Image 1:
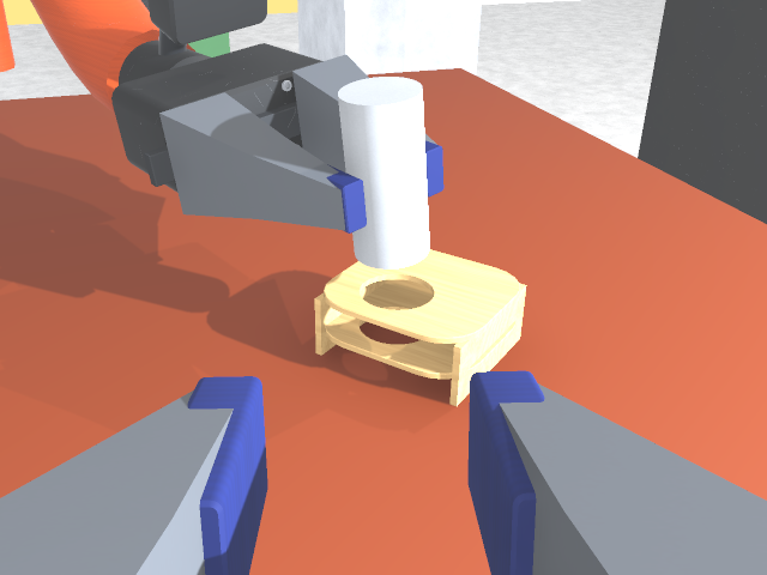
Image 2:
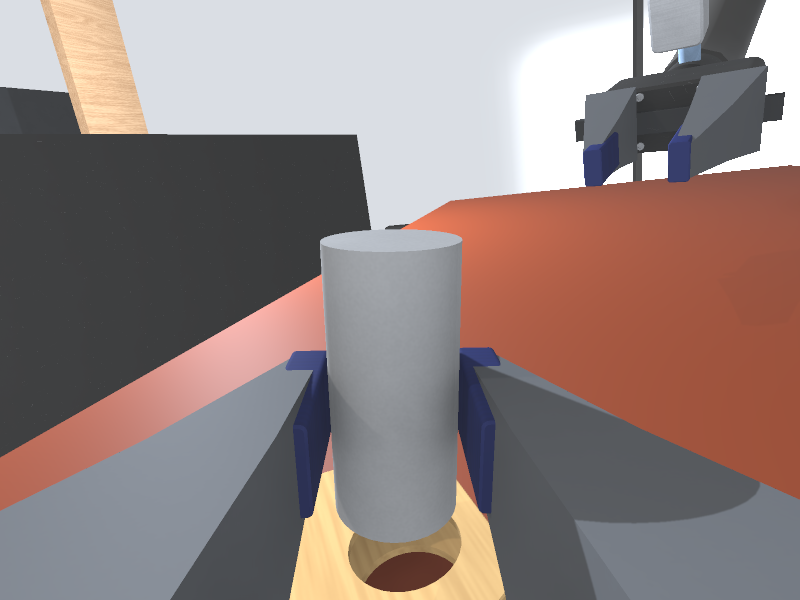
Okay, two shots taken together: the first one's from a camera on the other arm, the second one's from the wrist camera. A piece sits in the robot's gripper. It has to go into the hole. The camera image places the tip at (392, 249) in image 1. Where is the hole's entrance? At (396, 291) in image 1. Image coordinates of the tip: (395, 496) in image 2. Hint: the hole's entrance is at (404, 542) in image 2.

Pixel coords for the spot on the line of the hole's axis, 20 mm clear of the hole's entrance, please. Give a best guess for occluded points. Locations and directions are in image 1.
(398, 247)

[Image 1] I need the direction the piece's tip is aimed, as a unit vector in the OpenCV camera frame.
[0.08, 0.84, 0.54]

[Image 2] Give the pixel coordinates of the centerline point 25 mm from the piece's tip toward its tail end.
(394, 409)

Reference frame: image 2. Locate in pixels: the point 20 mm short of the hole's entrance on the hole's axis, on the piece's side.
(394, 480)

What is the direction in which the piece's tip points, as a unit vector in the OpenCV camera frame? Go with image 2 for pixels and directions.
[0.01, 0.96, 0.28]

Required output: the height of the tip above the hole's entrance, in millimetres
17.8 mm

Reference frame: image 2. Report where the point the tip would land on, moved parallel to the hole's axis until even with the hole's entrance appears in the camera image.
(405, 552)

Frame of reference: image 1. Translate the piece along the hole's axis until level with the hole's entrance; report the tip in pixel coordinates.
(391, 288)

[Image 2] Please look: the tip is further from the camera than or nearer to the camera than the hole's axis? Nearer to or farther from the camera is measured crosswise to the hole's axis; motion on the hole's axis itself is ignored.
Nearer

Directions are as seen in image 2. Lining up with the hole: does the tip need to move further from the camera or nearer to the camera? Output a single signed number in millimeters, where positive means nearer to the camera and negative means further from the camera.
-3.5

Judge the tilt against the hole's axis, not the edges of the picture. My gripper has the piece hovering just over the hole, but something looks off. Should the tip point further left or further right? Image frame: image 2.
Further right.

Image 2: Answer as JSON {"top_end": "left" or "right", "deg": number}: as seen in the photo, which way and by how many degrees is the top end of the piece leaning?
{"top_end": "right", "deg": 7}

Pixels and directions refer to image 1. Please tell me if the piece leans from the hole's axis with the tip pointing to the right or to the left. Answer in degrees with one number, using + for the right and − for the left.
+5

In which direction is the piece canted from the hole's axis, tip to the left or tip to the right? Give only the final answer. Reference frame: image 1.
Right
